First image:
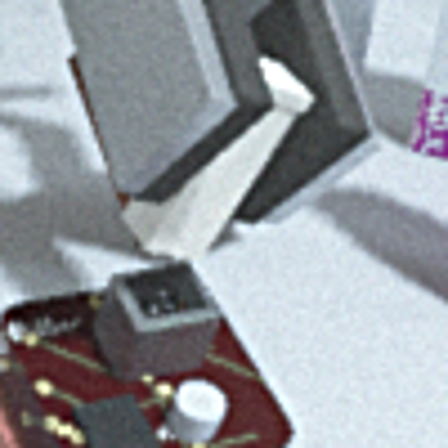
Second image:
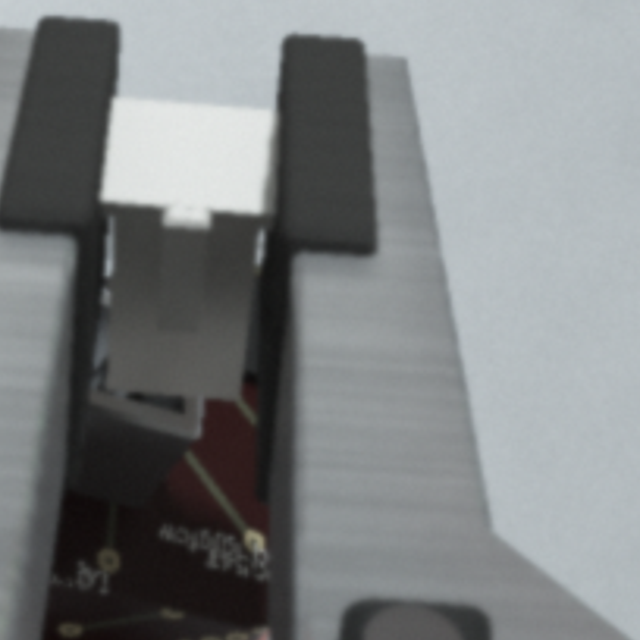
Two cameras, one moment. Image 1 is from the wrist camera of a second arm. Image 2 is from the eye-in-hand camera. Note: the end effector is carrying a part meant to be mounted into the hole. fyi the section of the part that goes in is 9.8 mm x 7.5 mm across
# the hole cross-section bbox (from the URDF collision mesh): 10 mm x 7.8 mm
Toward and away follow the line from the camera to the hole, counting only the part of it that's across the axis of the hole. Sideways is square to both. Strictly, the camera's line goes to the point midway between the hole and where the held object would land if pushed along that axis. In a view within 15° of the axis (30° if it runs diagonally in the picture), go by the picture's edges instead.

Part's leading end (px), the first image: (159, 240)
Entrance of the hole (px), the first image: (166, 293)
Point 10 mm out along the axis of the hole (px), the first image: (185, 240)
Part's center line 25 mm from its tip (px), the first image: (261, 77)
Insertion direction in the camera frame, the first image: [-0.14, 0.60, 0.79]
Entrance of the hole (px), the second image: (128, 354)
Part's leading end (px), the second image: (177, 350)
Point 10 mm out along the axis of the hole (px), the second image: (179, 284)
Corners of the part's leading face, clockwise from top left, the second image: (117, 300), (244, 310), (238, 402), (106, 392)
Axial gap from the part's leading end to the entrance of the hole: 7.0 mm
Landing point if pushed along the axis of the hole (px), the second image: (140, 398)
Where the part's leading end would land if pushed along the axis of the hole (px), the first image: (147, 276)

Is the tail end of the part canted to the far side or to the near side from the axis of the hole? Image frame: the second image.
Near side

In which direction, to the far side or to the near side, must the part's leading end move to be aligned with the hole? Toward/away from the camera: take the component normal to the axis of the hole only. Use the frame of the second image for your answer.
Far side

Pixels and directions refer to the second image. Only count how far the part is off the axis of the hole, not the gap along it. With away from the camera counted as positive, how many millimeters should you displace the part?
2.5 mm

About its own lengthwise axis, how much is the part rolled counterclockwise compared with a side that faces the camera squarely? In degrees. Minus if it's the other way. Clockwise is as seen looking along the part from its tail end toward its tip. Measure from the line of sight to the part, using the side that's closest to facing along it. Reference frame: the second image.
-1

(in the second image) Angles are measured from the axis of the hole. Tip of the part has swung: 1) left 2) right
2

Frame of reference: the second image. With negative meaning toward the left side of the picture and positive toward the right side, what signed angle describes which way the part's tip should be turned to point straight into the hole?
-16°

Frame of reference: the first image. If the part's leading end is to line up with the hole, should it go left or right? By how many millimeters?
Right, 3.2 mm

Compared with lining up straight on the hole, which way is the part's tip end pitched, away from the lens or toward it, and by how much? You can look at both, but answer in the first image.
Toward the lens, 18°
